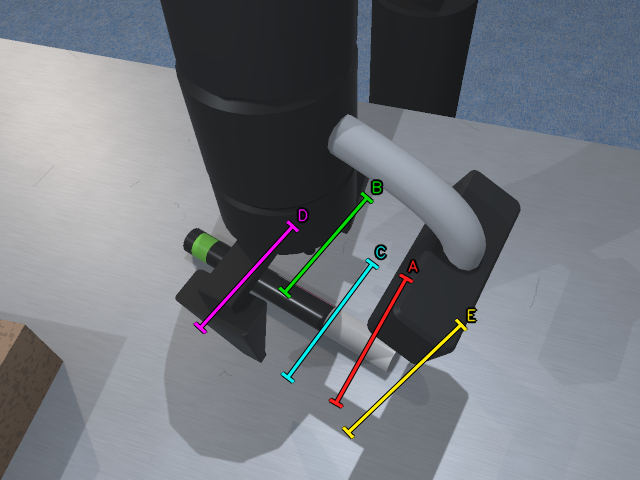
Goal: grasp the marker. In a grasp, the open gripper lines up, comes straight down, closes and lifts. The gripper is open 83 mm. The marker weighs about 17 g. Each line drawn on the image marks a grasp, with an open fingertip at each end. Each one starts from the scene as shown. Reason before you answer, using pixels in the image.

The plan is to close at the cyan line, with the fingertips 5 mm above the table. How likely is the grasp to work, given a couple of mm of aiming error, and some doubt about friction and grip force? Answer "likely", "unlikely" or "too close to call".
Open fingertips: (287, 377) and (372, 263)
Way in: clear.
The fingers overlap it by 12 mm from their tips.
Width at the pads: 15 mm
Once gripped, the pads press on it head-on.
Weight: about 17 g
Center of mass: (286, 294), 29 mm horizontally from the middle of where it's gripped
The pads can hold that.
Answer: likely

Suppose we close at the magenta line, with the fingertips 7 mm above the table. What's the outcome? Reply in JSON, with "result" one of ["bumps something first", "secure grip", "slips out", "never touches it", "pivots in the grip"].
Open fingertips: (200, 327) and (292, 226)
Way in: clear.
The fingers overlap it by 9 mm from their tips.
Width at the pads: 15 mm
Once gripped, the pads press on it head-on.
Weight: about 17 g
Center of mass: (286, 294), 26 mm horizontally from the middle of where it's gripped
The pads can hold that.
Answer: {"result": "secure grip"}

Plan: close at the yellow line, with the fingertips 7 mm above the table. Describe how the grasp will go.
Open fingertips: (348, 432) and (461, 324)
Way in: clear.
Between the pads: nothing. They close 3 mm to the side of it.
Answer: The fingers miss it, and close on air.
